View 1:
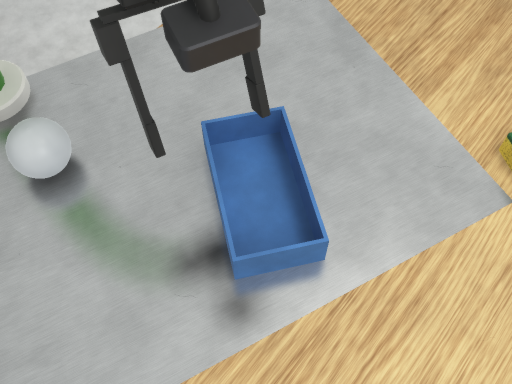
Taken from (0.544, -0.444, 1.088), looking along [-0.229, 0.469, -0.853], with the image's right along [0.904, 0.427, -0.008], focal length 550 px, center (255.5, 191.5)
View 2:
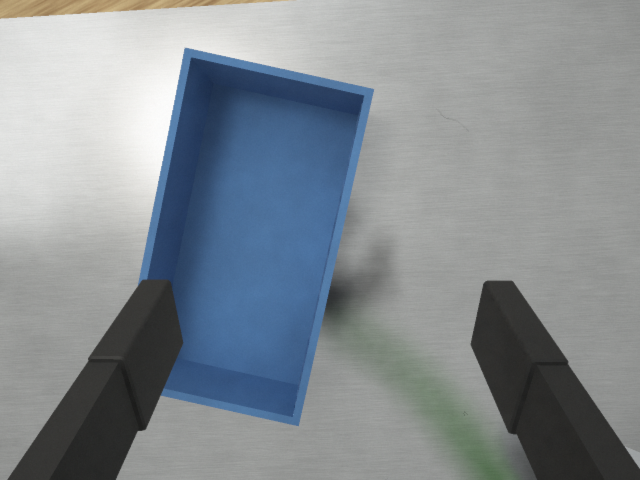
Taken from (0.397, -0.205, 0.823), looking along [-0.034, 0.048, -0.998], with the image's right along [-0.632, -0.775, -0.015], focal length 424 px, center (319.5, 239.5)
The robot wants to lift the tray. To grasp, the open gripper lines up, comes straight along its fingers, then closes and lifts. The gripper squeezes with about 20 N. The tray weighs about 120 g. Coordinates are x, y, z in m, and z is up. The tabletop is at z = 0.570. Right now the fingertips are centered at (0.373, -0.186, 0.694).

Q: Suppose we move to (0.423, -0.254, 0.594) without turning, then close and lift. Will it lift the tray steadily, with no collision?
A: Yes.
